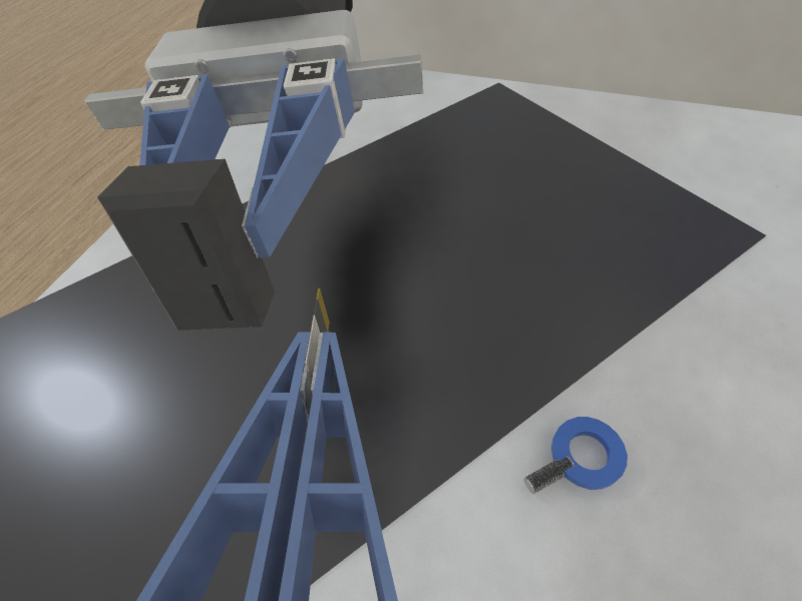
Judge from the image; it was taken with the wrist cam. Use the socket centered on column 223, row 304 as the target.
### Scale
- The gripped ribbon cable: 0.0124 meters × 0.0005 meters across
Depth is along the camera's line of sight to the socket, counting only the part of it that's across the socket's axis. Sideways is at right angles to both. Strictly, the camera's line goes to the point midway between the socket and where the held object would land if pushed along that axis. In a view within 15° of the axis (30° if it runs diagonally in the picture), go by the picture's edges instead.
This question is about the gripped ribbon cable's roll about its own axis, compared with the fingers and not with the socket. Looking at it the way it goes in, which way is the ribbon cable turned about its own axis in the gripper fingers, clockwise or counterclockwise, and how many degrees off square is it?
7° counterclockwise
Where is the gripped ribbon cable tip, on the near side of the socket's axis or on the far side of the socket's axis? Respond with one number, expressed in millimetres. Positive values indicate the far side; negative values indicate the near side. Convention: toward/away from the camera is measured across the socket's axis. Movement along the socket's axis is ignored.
-12
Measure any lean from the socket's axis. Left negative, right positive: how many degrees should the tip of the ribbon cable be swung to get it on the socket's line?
3°
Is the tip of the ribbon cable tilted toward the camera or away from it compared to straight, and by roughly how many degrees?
Away from the camera, 2°
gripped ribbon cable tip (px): (323, 305)
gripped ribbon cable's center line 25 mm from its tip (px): (312, 380)
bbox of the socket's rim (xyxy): [211, 285, 233, 321]
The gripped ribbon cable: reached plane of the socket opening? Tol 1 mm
yes
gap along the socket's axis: 0 mm
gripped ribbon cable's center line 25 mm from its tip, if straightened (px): (306, 380)
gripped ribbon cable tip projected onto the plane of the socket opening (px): (323, 305)
